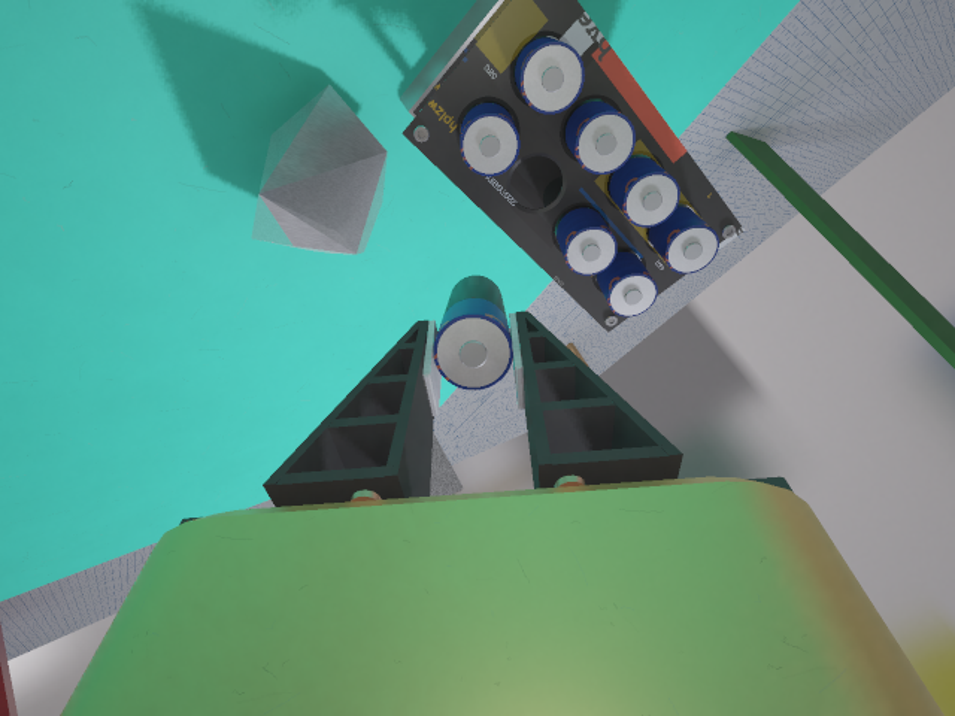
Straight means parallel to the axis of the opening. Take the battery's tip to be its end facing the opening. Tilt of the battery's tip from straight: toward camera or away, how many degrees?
Away, 18°

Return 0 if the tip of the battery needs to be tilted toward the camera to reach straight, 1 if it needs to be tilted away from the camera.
0

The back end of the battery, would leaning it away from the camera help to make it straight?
Yes

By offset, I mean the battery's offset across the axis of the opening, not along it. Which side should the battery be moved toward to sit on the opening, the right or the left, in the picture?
right

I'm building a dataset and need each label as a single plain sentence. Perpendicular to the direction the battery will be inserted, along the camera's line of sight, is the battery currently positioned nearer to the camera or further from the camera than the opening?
It is positioned further from the camera.
